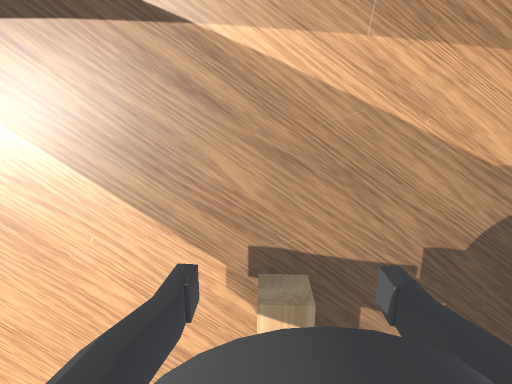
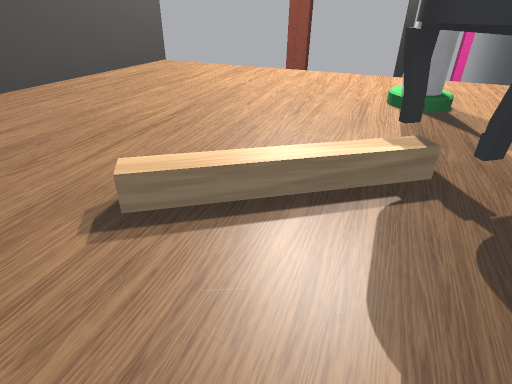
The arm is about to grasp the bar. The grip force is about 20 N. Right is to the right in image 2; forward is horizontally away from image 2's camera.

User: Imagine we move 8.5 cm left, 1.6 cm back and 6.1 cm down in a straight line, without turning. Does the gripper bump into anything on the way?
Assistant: Yes
